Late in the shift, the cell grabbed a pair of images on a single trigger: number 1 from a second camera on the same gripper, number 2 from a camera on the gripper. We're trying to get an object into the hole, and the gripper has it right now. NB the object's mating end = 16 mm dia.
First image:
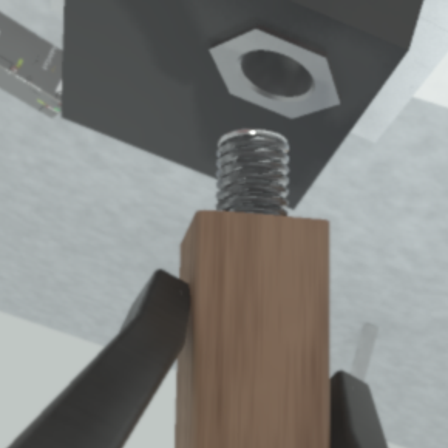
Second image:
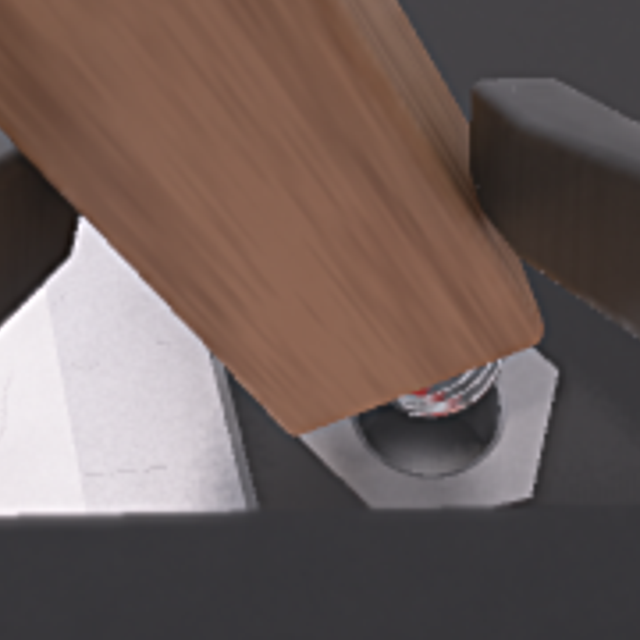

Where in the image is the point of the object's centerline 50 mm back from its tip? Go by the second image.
(277, 133)
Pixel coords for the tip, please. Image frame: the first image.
(253, 142)
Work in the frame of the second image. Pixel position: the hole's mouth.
(427, 401)
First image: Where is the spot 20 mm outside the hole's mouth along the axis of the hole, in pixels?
(248, 148)
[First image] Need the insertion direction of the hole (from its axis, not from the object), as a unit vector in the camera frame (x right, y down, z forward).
[0.30, -0.87, 0.40]
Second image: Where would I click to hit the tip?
(437, 352)
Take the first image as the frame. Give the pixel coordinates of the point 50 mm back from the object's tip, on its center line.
(249, 370)
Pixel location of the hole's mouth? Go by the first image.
(275, 76)
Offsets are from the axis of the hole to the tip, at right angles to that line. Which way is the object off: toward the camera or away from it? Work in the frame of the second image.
Toward the camera, 2.4 mm.
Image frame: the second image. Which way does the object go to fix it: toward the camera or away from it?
Away from the camera, 2.4 mm.
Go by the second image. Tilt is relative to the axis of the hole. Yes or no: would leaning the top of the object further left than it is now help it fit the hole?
no
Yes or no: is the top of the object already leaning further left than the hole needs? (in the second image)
yes
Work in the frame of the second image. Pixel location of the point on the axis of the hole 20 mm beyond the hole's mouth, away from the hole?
(433, 329)
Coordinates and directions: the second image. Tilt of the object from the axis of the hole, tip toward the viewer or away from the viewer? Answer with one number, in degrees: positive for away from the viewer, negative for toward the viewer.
3.3
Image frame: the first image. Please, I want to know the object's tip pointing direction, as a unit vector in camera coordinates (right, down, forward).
[0.01, -0.96, 0.29]
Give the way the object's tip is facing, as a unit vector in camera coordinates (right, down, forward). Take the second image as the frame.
[0.38, 0.52, 0.77]
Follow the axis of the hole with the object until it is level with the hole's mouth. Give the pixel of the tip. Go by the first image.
(278, 72)
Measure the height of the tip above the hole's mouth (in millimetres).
19.5 mm
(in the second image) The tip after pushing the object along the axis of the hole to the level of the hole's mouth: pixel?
(431, 421)
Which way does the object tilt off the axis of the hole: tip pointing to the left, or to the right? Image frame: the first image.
left
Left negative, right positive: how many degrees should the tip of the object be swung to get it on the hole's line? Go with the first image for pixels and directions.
17.9°
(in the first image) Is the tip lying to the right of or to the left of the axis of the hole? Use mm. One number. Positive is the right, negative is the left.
0.4
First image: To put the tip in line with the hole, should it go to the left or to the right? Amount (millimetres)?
left, 0.4 mm
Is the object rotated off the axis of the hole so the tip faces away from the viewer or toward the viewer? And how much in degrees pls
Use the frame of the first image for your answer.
toward, 4.6°
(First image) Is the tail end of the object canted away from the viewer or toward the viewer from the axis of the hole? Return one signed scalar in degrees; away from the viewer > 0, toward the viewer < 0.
4.6
